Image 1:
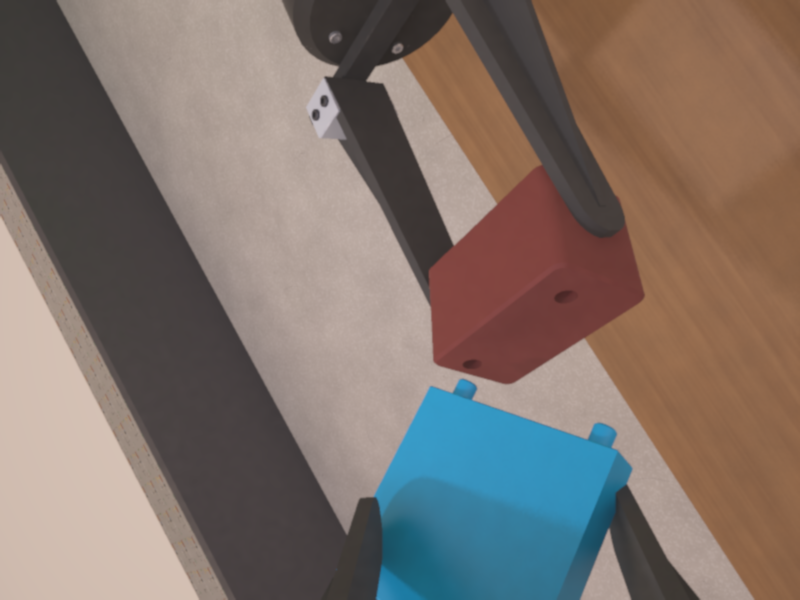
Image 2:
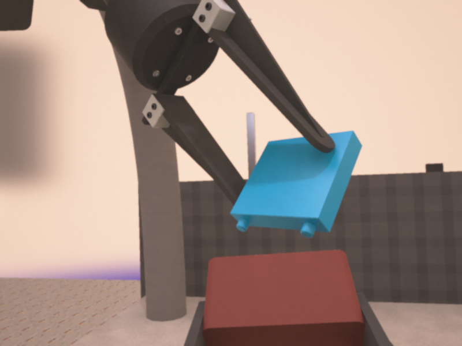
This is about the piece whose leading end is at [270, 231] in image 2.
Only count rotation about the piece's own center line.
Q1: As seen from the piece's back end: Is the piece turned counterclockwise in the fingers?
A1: yes

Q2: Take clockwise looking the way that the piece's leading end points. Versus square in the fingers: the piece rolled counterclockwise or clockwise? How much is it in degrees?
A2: counterclockwise, 28°

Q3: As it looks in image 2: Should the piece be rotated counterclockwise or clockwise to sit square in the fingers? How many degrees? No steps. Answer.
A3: counterclockwise, 28°
